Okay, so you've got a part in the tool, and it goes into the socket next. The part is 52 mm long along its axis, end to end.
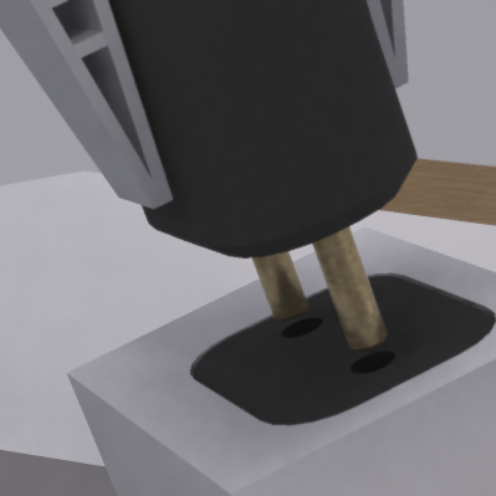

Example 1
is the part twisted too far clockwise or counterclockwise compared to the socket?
counterclockwise
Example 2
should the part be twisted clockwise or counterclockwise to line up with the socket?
clockwise
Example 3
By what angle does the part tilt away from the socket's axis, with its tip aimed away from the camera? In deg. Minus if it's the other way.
0
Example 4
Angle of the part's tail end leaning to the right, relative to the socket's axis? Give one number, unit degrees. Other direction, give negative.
0
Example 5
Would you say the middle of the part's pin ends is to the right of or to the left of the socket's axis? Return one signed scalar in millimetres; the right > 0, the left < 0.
-0.1
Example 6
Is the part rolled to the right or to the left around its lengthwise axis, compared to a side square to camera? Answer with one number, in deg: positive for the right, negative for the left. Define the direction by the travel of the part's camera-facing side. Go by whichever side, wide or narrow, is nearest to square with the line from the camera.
22
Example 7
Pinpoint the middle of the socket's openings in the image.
(336, 344)
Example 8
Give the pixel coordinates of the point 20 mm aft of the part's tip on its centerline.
(272, 170)
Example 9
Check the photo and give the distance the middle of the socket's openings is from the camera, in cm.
23.1 cm
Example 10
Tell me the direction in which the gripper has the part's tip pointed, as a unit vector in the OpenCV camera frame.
[0.37, 0.88, 0.31]
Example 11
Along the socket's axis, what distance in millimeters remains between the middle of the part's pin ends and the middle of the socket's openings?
2.0 mm
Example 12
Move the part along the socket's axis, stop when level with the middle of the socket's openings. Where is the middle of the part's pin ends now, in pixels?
(334, 343)
